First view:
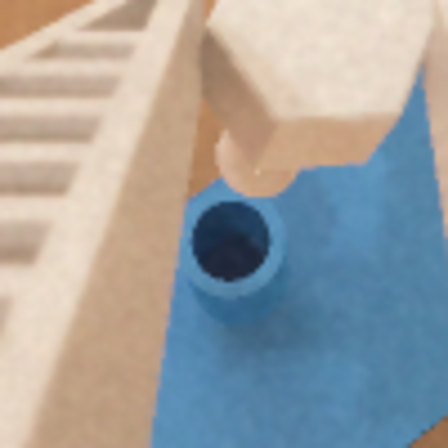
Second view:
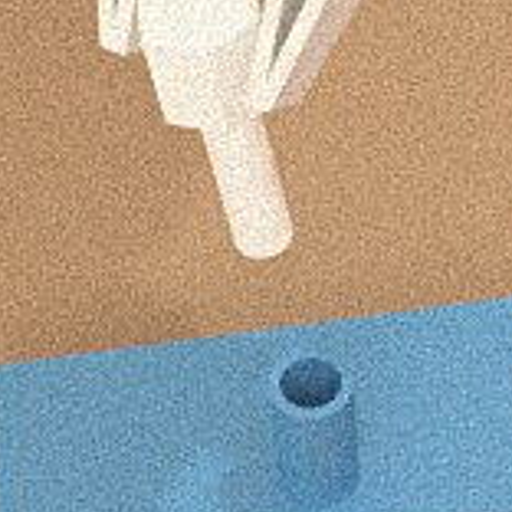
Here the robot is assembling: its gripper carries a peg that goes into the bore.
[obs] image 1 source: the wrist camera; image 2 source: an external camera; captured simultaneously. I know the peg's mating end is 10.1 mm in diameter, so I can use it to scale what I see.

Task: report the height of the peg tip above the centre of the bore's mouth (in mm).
41.4

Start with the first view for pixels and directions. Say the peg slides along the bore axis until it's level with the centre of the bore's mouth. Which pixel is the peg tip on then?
[267, 223]

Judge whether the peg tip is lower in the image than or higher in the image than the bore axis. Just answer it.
higher

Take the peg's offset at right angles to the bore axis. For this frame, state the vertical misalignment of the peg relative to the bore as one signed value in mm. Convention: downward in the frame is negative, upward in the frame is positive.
+2.4 mm

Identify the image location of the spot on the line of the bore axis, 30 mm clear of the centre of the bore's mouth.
[219, 196]

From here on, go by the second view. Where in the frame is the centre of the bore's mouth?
[310, 383]

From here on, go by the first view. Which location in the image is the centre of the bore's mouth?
[230, 240]

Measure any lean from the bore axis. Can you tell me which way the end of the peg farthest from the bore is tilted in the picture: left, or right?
Right

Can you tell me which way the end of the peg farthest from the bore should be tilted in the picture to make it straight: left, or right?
Left

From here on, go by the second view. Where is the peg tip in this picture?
[264, 238]

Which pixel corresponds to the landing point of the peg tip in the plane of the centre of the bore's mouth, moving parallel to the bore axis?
[279, 382]

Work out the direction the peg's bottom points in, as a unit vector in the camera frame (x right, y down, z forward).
[0.12, 0.60, 0.79]

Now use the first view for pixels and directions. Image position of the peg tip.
[258, 156]

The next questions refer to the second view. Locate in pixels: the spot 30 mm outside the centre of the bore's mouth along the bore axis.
[302, 280]

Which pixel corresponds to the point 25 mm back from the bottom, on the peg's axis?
[235, 134]

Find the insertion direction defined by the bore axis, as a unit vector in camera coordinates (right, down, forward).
[-0.01, 0.56, 0.83]

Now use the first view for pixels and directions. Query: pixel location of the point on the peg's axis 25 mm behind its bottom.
[285, 101]
